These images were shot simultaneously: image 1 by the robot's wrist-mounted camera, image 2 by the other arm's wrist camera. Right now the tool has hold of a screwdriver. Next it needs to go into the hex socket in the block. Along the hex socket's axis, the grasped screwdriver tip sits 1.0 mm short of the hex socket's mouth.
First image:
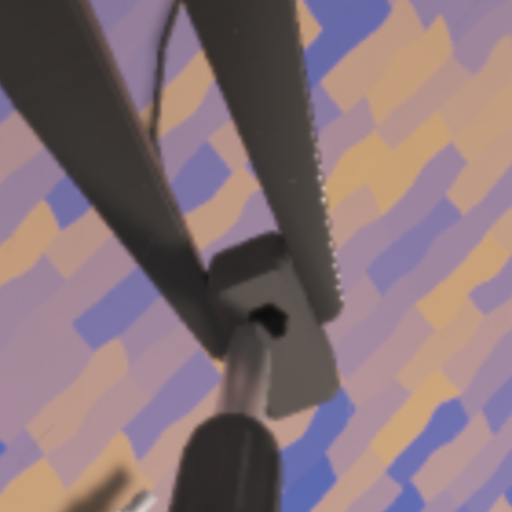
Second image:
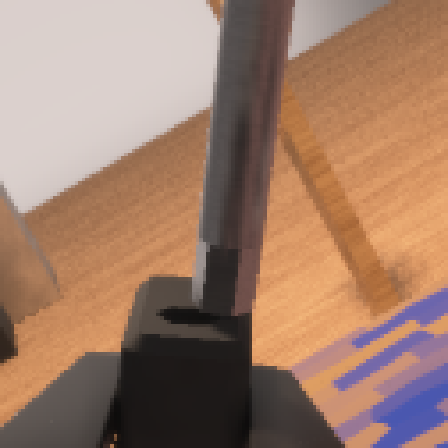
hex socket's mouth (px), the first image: [267, 322]
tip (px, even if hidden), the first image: [250, 341]
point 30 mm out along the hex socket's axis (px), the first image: [273, 393]
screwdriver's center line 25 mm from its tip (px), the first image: [243, 386]
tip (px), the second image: [221, 307]
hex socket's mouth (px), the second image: [188, 315]
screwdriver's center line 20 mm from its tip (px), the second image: [239, 163]
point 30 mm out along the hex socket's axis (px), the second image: [207, 86]
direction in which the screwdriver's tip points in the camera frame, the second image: [-0.10, 0.90, 0.41]
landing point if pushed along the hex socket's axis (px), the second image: [220, 314]
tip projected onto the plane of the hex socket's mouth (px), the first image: [250, 339]

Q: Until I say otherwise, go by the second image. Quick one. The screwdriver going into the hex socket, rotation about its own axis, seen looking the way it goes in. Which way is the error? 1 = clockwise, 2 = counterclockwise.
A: 1

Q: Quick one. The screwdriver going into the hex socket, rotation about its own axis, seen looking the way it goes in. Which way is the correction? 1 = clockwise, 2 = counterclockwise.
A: 2

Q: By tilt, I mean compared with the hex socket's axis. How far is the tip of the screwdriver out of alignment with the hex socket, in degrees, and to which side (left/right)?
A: 1.7 degrees, left

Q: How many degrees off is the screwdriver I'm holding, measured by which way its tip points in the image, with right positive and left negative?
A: -1.7°

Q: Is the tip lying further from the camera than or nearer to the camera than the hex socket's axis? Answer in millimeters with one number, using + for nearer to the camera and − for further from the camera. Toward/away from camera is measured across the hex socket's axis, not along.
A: -2

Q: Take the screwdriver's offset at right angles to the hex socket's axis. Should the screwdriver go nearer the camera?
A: Yes

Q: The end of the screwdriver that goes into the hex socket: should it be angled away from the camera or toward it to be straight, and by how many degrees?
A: Toward the camera, 7.1°

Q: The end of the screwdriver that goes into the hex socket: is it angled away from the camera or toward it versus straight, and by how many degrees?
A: Away from the camera, 7.1°
